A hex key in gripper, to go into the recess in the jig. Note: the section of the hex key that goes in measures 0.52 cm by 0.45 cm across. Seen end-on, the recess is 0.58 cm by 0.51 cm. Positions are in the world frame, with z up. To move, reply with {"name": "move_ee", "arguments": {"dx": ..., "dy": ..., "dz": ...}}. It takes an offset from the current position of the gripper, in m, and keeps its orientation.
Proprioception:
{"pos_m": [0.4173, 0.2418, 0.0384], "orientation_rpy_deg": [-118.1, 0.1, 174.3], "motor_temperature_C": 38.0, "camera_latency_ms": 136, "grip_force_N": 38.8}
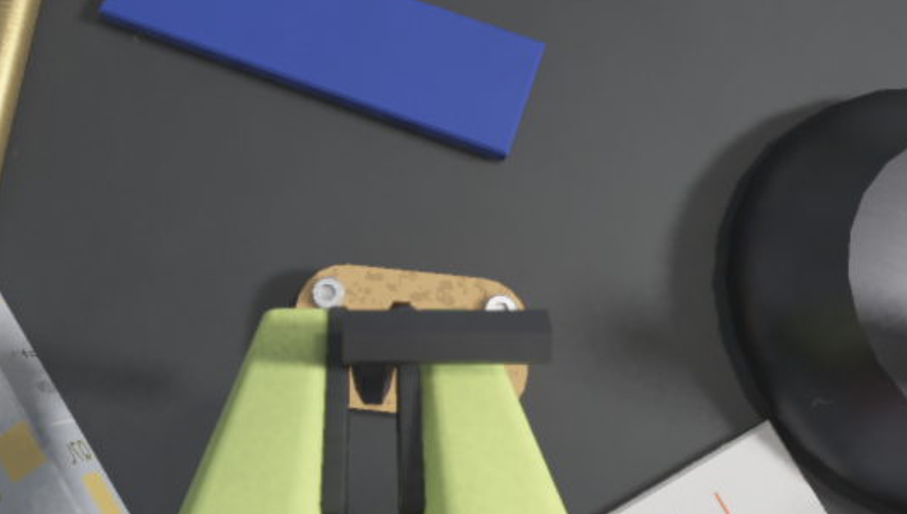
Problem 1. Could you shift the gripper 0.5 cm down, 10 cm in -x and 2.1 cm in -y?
{"name": "move_ee", "arguments": {"dx": -0.1000, "dy": -0.0210, "dz": -0.0050}}
